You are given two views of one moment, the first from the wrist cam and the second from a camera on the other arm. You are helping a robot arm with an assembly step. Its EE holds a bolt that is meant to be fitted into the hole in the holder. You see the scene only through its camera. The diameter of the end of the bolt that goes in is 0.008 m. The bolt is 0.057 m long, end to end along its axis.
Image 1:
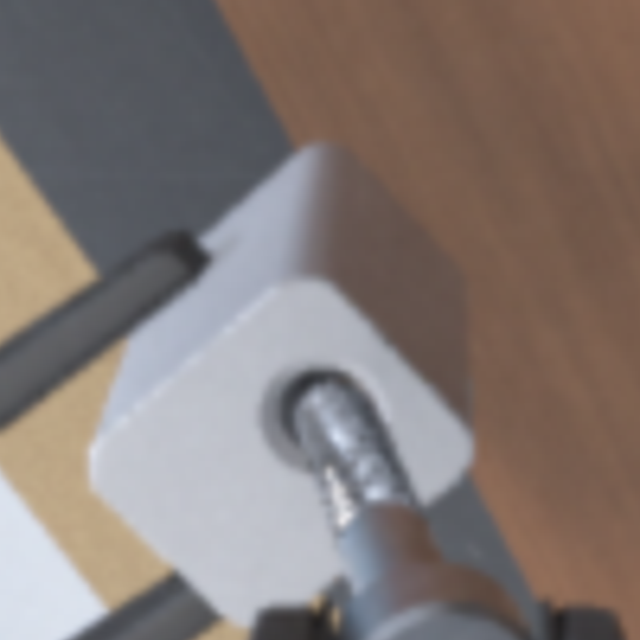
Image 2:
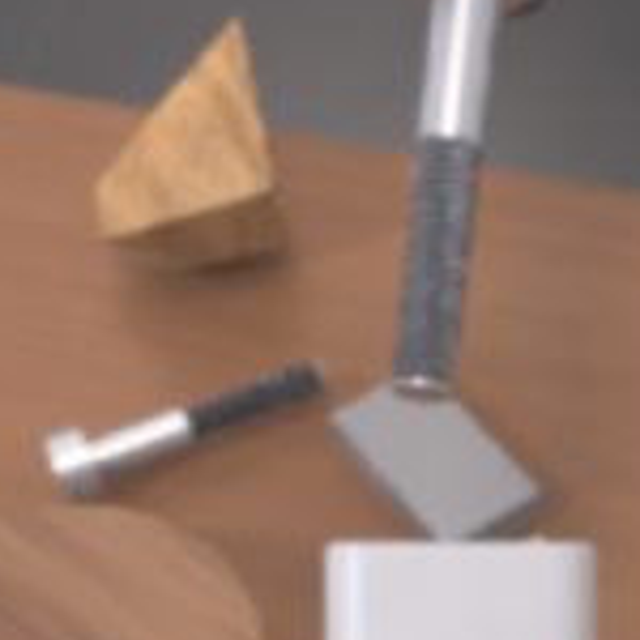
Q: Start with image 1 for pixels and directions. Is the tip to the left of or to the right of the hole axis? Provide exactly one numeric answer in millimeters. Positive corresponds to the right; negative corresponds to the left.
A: 1.3

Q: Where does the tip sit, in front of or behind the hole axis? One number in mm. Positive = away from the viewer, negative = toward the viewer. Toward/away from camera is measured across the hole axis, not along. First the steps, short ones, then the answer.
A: Image 1: tip at (337, 418), hole at (324, 417)
Image 2: tip at (421, 394), hole at (456, 555)
Let g be the gap along the axis, d the offset away from image 1's camera, and s the offset to the right in image 1
s ≈ 1.3 mm
In image 1 it looks -0.1 mm out along the axis: 0.37 g + 0.93 d - 0.01 s = -0.1
In image 2 it looks 18.6 mm out along the axis: 1.0 g + 0.04 d - 0.03 s = 18.6
Solving: g = 18.9 mm, d = -7.6 mm
Answer: -7.6

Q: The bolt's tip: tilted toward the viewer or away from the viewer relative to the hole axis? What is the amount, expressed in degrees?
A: 2° away
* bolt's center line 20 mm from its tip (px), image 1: (370, 501)
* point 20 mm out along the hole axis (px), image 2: (456, 375)
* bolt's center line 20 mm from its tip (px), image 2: (441, 225)
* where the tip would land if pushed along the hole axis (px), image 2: (422, 557)
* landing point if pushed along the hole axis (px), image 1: (344, 348)

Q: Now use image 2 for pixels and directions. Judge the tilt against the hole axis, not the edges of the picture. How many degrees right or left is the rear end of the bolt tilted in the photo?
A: 7° right.
